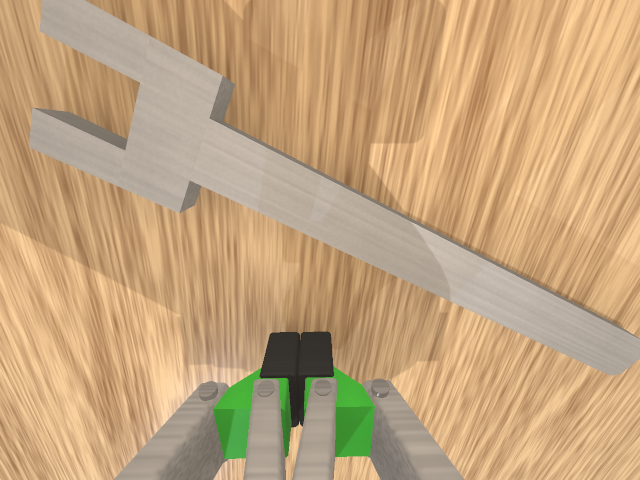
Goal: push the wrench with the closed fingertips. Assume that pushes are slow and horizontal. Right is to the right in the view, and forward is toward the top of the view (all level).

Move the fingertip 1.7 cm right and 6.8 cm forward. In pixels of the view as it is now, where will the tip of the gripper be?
[358, 163]

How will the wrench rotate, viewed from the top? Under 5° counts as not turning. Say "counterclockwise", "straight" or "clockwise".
clockwise

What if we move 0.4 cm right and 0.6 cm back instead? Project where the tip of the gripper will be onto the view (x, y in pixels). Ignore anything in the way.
[311, 368]
